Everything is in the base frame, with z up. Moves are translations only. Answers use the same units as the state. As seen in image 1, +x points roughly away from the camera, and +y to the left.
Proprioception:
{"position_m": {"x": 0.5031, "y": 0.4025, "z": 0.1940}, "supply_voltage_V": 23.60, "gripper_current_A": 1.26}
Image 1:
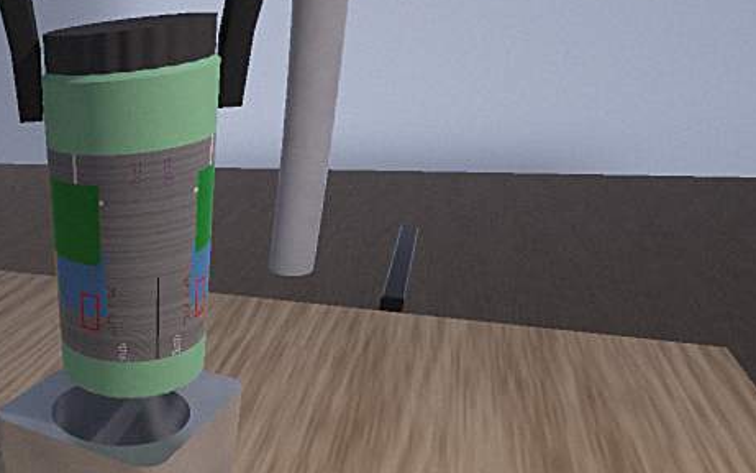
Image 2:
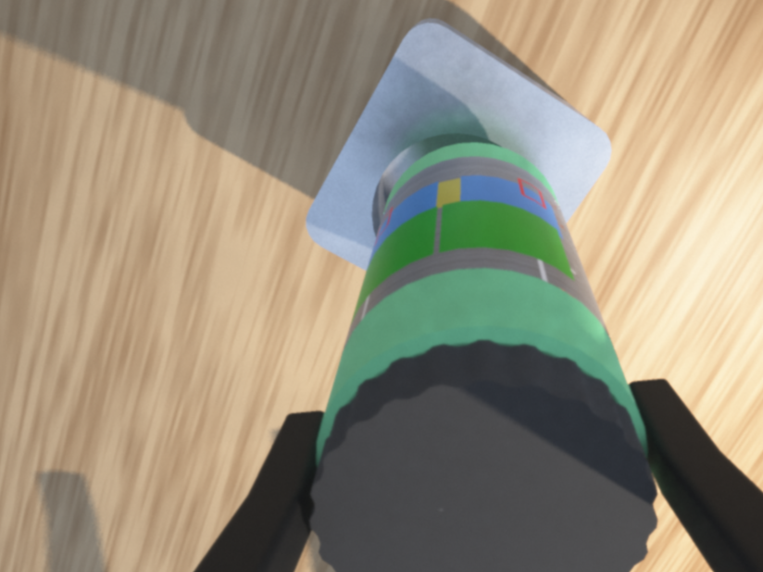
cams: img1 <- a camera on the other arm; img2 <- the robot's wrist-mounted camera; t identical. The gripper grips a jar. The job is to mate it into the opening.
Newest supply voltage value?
23.60 V
